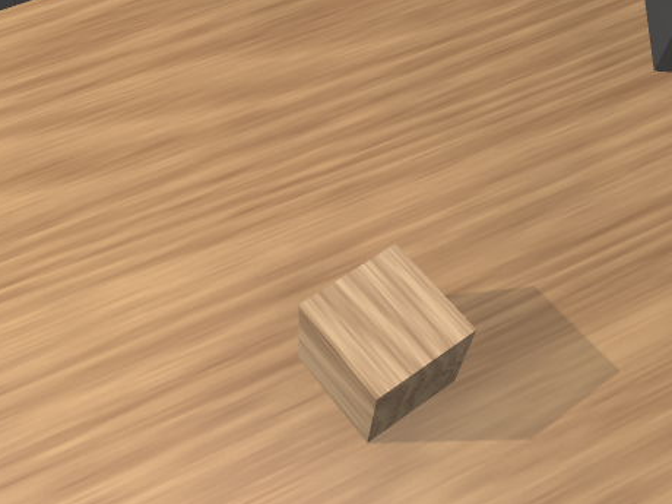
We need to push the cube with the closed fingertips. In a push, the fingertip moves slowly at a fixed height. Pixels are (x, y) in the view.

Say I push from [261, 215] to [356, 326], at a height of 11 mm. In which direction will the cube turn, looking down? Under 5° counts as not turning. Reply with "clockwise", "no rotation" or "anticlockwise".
no rotation
